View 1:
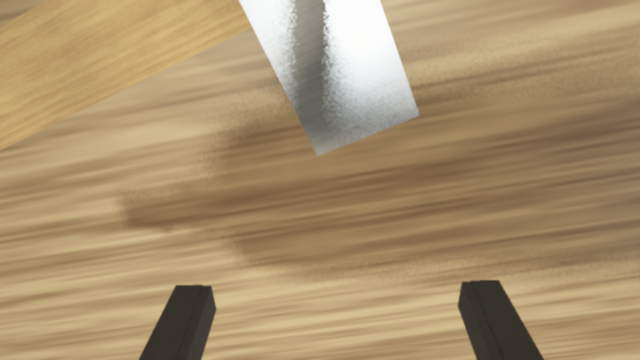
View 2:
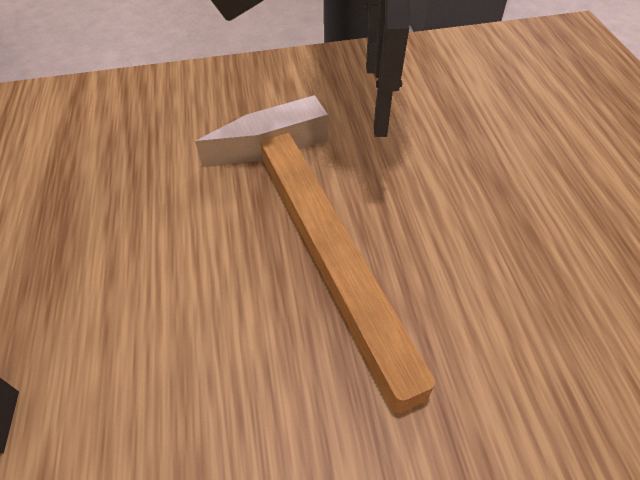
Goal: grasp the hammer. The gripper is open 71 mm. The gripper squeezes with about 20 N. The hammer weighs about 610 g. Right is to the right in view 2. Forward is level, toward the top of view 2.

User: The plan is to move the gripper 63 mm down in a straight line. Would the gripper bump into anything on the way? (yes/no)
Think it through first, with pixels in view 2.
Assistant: Path of the gripper's tip: [375, 99] to [371, 155]
Height above the table: 39 mm to -24 mm
After 40 mm, a finger hits the table at [365, 110].
Answer: yes
